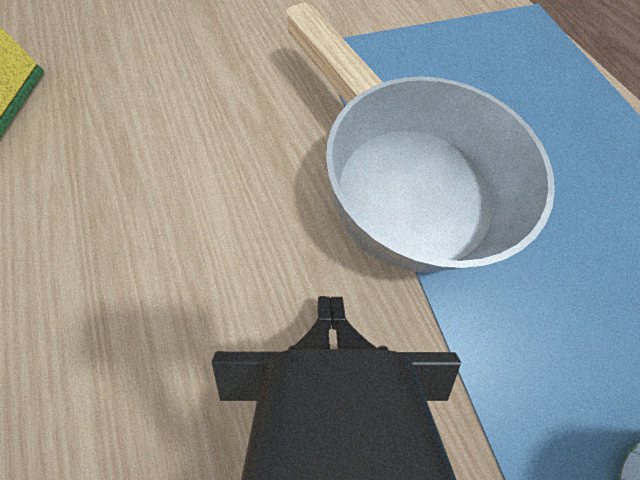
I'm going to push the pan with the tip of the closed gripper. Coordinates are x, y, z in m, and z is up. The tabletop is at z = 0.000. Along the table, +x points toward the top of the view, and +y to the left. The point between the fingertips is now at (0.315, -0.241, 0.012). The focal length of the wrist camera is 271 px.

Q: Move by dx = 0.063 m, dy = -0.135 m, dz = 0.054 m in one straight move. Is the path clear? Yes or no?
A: No

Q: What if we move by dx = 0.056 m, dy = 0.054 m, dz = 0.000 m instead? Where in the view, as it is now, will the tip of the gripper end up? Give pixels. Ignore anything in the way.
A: (246, 214)

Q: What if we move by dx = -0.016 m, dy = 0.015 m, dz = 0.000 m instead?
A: (304, 330)

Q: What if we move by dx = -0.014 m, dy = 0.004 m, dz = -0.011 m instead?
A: (322, 327)

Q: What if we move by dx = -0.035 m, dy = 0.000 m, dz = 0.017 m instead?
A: (333, 369)
